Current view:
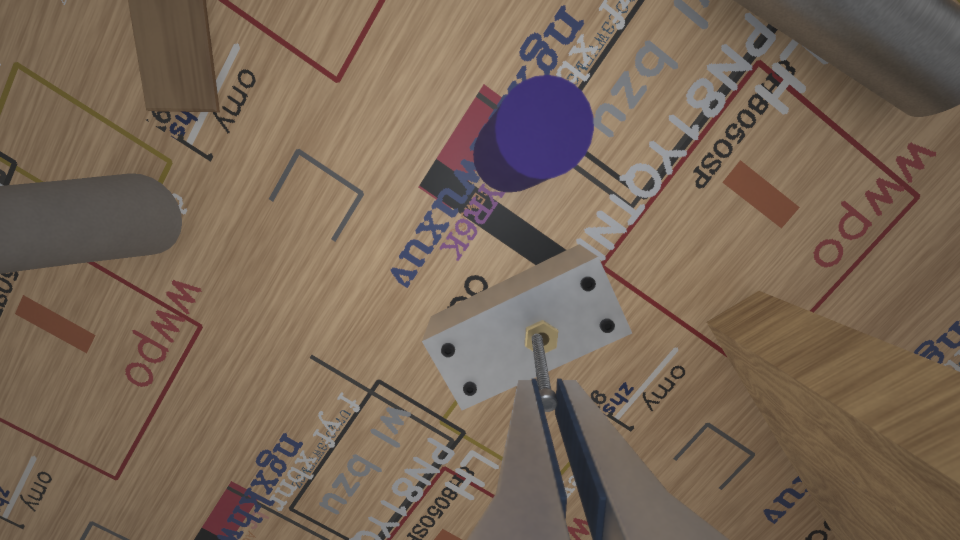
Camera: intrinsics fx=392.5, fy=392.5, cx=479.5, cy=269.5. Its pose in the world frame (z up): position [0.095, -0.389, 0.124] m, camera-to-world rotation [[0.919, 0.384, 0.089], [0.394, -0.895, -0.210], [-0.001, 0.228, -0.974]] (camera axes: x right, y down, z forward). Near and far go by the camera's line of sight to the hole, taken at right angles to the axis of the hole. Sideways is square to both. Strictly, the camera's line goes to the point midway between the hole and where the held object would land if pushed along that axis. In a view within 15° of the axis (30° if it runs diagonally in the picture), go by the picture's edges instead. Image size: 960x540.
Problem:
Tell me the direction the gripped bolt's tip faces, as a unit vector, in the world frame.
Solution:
[-0.03, 0.19, -0.98]
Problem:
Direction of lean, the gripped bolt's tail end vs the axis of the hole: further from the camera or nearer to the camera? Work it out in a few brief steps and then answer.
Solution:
If it were straight, the gripped bolt would be seen about 24° from end-on
It's seen about 34° from end-on
Its tail end leans 34 - 24 = 10° further from the camera, so its tip points nearer to the camera
Final answer: further
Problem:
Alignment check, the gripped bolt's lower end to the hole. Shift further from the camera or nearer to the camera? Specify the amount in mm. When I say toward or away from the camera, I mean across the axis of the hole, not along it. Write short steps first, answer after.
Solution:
Tip at [536, 337], hole at [541, 339]
Gap along the axis ≈ 1.3 mm
Pushed straight in, it lands at [536, 335]
Its miss has a component of 5.1 px nearer to the camera
Scale that way ≈ 3.37 px/mm
Offset = 5.1 / 3.37 = 1.5 mm
Final answer: 1.5 mm further
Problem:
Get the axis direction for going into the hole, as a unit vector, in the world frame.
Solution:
[0.00, 0.00, -1.00]
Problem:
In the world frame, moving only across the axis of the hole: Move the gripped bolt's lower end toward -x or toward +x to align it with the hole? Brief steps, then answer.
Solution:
Move to the right ≈ 1.2 mm, along [0.72, 0.69, 0.00]
Move further from the camera ≈ 1.5 mm, along [0.69, -0.72, 0.00]
x: 1.2 × 0.72 + 1.5 × 0.69 = 1.9 mm
Final answer: +x
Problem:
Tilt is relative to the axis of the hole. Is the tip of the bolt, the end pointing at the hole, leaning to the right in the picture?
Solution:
Yes
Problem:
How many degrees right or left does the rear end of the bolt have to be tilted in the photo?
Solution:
6° right.
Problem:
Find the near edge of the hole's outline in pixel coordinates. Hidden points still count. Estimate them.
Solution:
[539, 332]
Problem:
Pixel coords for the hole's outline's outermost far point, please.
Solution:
[544, 345]
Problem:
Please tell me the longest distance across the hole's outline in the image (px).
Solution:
15
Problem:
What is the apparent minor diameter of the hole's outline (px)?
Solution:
14
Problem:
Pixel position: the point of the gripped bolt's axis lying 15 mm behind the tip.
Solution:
[542, 373]
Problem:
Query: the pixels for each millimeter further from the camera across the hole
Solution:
3.4
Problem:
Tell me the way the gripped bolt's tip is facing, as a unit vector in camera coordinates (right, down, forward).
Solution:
[0.05, -0.40, 0.91]
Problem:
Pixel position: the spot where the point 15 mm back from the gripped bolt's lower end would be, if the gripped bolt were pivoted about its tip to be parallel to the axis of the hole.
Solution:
[545, 362]
